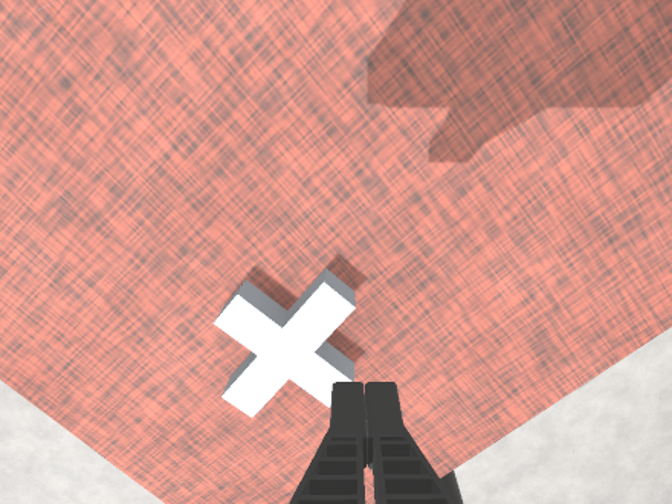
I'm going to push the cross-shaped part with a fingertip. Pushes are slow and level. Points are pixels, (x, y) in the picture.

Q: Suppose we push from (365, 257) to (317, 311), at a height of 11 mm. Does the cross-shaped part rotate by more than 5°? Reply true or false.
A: false
